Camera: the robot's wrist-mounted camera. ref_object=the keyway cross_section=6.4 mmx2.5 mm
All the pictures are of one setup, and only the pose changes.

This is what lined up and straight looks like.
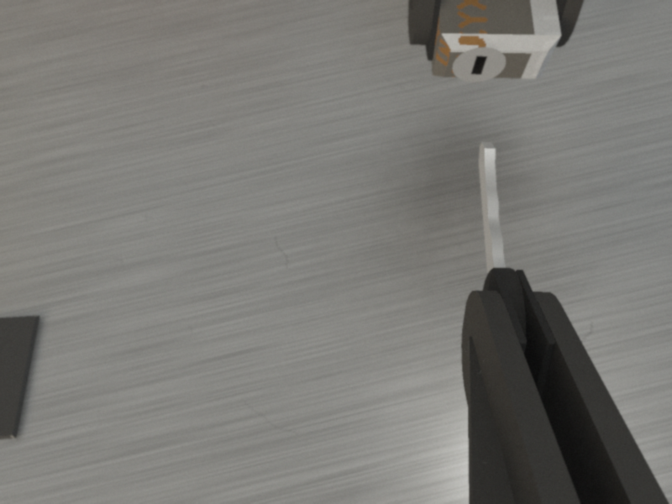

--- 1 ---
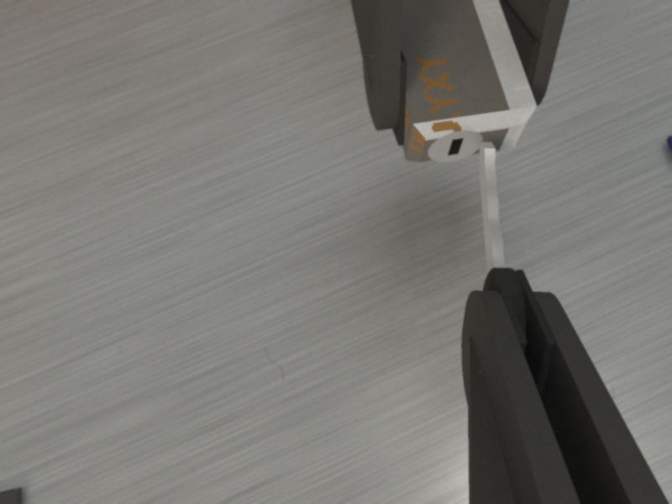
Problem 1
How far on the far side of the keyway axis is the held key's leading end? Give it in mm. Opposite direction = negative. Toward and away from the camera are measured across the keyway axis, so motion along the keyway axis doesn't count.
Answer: +2.5
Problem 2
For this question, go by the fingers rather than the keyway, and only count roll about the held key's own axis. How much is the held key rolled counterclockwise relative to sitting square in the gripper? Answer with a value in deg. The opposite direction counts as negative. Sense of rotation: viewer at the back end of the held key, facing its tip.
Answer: 0
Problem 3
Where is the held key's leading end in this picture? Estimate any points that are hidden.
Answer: (485,144)
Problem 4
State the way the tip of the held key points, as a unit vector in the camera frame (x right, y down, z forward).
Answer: [0.02, -0.92, 0.39]

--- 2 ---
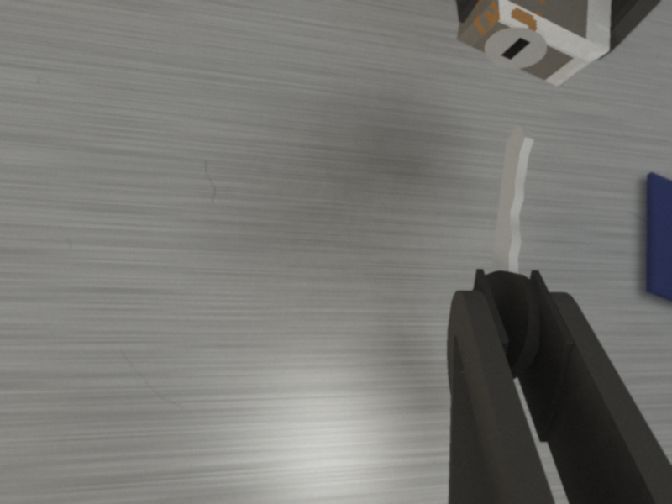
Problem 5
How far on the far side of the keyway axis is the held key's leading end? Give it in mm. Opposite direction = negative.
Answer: +7.8
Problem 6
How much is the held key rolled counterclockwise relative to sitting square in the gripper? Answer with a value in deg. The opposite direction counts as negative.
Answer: -22
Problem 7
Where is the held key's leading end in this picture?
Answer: (521,128)
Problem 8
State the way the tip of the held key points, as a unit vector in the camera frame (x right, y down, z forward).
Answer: [0.15, -0.98, 0.16]

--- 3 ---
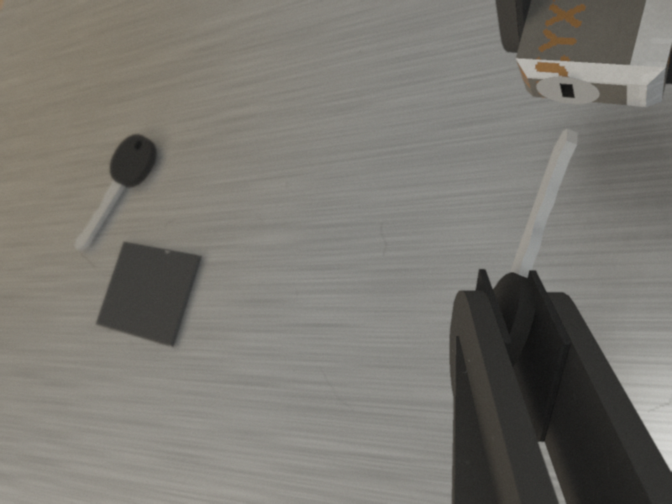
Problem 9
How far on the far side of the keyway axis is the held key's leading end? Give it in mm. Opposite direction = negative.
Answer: -0.9
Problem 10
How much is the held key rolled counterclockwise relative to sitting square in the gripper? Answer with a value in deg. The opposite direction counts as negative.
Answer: -3
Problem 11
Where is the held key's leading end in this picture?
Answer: (570,131)
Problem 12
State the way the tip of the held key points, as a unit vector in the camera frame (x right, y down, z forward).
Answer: [0.34, -0.94, 0.04]

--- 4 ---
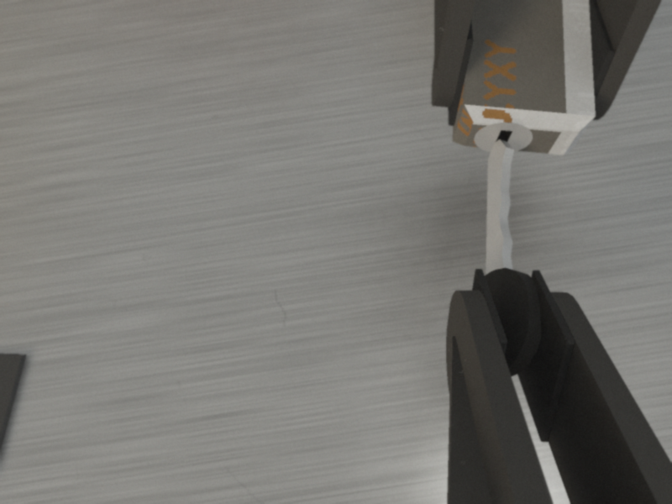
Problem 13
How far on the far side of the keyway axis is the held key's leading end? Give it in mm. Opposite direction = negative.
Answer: +1.4
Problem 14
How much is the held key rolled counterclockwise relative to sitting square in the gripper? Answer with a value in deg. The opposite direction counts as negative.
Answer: -24
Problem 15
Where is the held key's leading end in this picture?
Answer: (501,142)
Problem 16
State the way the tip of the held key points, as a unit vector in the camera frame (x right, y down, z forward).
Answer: [0.11, -0.93, 0.36]

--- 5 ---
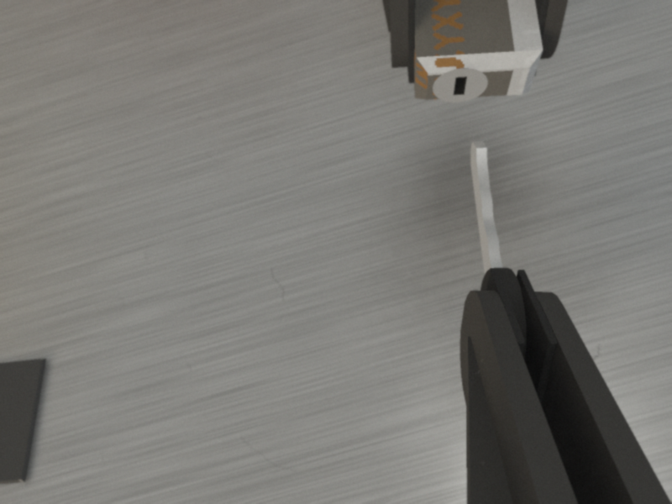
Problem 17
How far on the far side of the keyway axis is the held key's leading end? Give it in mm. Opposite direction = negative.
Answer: +2.7
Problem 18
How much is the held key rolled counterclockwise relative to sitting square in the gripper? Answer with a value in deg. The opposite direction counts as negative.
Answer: 0
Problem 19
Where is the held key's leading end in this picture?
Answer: (476,143)
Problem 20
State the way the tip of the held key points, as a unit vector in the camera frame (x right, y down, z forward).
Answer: [-0.03, -0.92, 0.38]

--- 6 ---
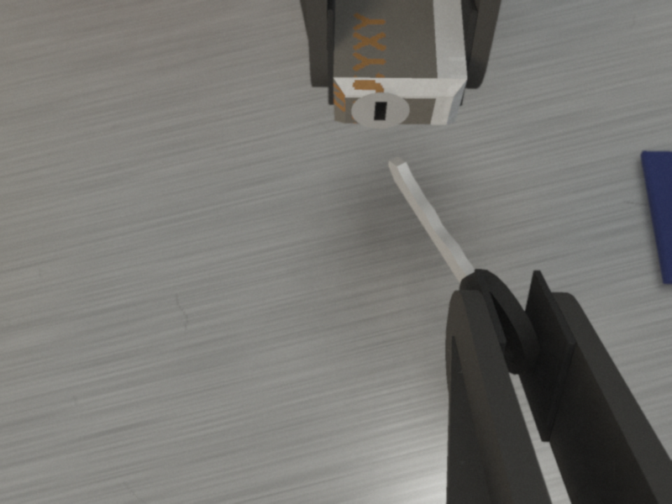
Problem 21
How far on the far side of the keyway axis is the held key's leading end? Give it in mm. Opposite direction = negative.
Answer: +7.8
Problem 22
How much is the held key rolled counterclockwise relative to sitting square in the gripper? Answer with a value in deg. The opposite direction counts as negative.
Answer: 0
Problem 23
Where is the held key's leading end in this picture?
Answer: (393,160)
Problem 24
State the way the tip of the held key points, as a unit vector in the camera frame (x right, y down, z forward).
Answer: [-0.47, -0.82, 0.33]

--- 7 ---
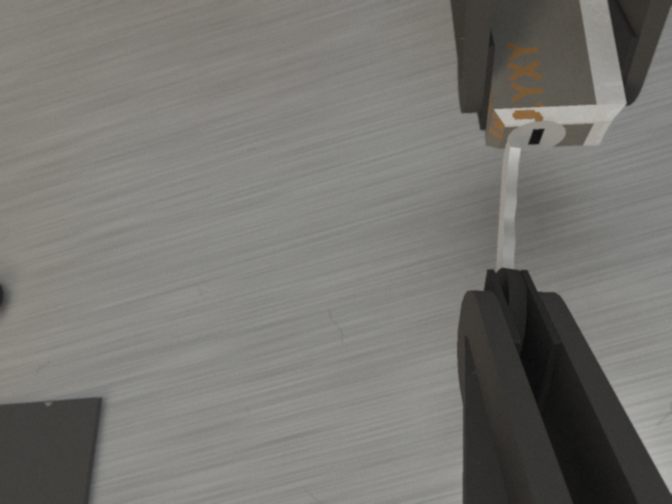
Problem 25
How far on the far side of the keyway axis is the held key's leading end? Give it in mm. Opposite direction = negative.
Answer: -2.0
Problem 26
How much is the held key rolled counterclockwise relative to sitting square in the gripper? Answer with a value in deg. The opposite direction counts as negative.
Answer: 0
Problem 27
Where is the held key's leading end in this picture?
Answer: (512,142)
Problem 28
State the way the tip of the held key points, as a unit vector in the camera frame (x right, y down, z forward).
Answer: [0.15, -0.93, 0.35]
